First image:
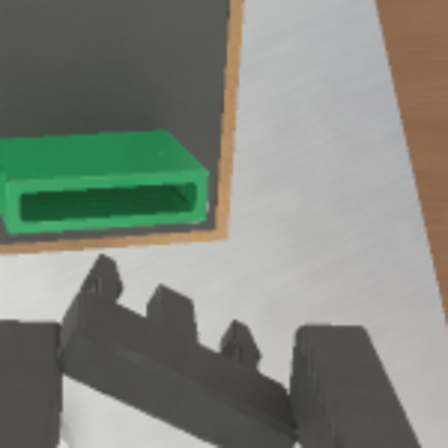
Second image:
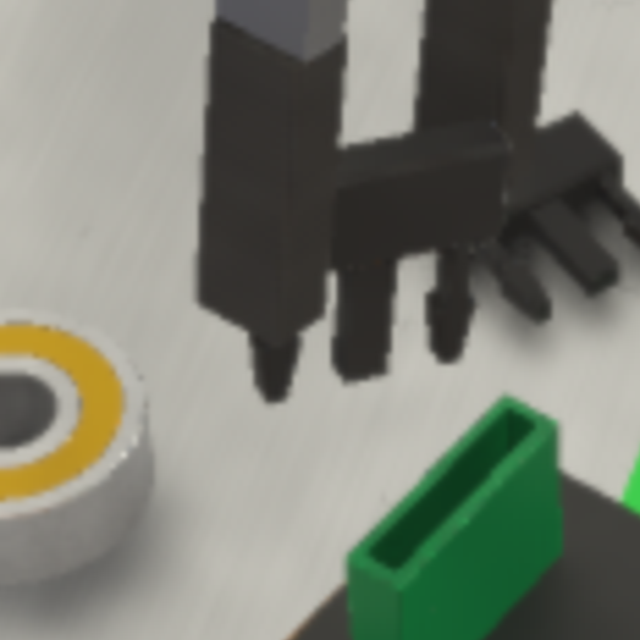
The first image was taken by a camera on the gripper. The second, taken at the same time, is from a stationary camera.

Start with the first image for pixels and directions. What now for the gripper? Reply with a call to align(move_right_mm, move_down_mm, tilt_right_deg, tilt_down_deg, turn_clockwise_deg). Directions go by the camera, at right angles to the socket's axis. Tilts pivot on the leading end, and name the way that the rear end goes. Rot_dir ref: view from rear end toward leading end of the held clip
align(-5.3, -9.7, 13, -1, -27)
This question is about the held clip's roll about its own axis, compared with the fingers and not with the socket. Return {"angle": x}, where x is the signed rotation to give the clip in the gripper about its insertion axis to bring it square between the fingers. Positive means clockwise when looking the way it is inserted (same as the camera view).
{"angle": -27}
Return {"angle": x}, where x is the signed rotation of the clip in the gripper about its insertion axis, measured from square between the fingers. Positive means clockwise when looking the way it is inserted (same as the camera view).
{"angle": 27}
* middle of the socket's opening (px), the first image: [109, 202]
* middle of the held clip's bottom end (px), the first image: [169, 301]
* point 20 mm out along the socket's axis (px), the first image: [136, 243]
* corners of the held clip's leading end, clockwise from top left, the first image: [100, 252], [249, 326], [235, 348], [86, 275]
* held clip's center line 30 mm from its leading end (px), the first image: [178, 393]
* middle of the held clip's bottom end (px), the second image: [358, 372]
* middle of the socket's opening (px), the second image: [453, 488]
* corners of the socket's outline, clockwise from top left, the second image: [507, 406], [539, 423], [396, 572], [363, 554]
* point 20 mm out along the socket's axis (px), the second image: [446, 384]
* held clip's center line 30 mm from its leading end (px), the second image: [376, 175]
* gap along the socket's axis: 20.7 mm
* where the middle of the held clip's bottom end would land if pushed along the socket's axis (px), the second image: [368, 480]
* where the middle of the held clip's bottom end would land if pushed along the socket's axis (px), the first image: [137, 254]
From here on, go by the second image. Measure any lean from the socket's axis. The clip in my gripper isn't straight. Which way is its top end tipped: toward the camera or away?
Away from the camera.
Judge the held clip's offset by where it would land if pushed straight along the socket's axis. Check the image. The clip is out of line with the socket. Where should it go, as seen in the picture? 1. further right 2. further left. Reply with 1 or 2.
1
